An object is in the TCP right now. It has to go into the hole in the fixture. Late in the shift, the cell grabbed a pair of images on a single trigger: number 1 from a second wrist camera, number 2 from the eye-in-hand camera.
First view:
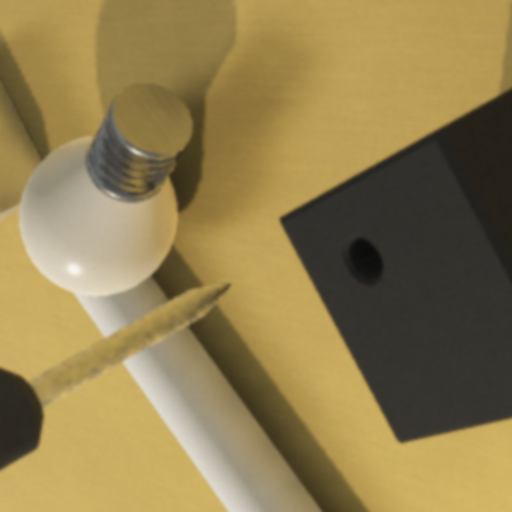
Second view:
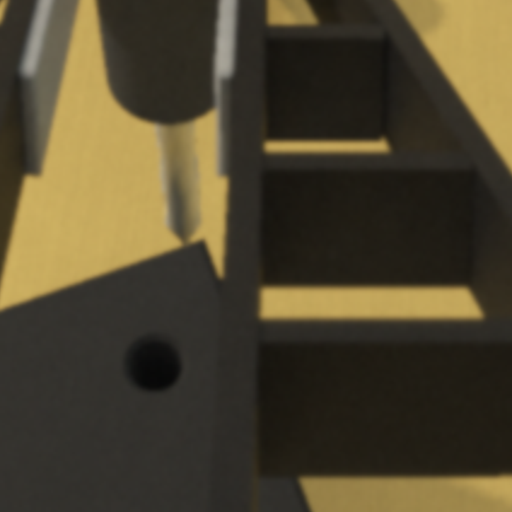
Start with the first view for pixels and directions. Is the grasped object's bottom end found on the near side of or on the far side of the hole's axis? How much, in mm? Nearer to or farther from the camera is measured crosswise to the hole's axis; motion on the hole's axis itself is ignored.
Far side, 4 mm

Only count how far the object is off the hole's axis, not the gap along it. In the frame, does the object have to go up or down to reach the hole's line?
It has to go down in the frame.
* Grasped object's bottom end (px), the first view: (229, 284)
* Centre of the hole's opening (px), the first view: (362, 260)
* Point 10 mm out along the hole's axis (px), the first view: (295, 299)
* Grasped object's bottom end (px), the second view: (185, 243)
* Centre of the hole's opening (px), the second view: (155, 363)
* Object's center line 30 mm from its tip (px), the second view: (170, 65)
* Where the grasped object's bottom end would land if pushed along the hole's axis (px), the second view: (191, 310)
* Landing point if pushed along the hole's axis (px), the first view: (322, 231)

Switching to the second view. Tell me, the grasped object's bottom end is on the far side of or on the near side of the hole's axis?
Far side

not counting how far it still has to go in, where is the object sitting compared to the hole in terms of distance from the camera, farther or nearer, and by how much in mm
farther, 5 mm

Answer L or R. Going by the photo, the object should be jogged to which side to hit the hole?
L
